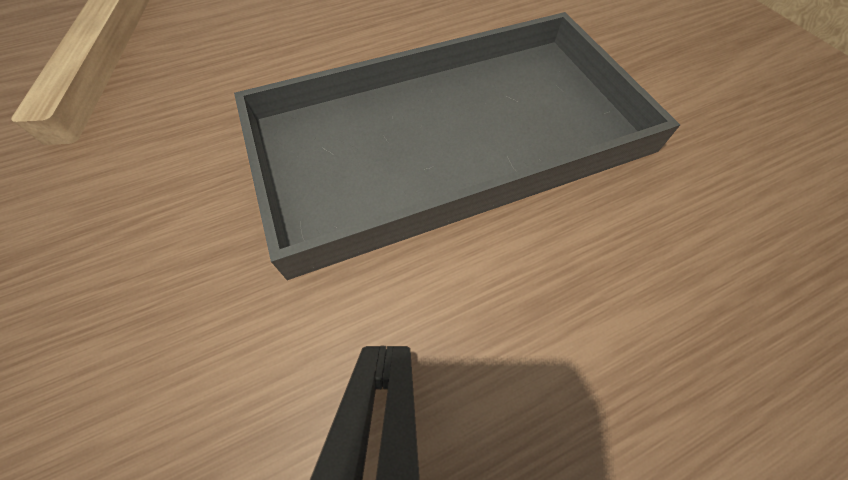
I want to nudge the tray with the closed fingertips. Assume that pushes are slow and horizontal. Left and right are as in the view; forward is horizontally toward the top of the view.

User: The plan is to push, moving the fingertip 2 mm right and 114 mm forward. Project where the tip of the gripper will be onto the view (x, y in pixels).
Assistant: (402, 113)

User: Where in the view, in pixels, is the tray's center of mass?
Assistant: (449, 129)

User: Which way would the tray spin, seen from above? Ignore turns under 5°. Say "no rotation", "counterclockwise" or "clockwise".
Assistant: clockwise

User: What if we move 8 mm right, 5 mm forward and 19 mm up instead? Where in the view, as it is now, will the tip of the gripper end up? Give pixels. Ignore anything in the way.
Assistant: (410, 322)

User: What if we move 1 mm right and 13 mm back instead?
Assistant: (388, 391)

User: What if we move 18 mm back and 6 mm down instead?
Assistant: (386, 410)

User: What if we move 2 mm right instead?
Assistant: (393, 350)
